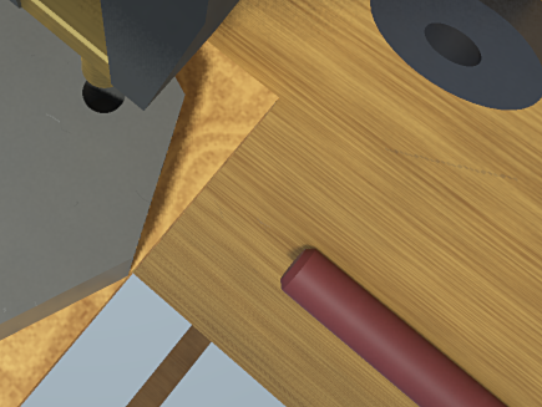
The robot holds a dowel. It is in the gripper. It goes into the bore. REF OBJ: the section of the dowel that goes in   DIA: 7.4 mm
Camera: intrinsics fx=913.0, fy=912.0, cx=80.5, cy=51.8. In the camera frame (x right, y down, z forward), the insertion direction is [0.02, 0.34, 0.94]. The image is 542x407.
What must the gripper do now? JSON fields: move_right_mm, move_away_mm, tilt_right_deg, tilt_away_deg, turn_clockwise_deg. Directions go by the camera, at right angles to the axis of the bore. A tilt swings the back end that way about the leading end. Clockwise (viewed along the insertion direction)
{"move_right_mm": 0.0, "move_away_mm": 0.0, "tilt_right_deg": 0, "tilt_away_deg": 0, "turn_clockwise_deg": 0}
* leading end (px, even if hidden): [104, 67]
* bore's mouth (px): [103, 92]
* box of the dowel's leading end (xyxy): [86, 50, 122, 85]
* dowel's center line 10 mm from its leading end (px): [105, 46]
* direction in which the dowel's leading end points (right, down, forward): [0.01, 0.34, 0.94]
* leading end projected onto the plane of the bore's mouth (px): [103, 92]
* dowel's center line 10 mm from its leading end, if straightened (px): [104, 46]
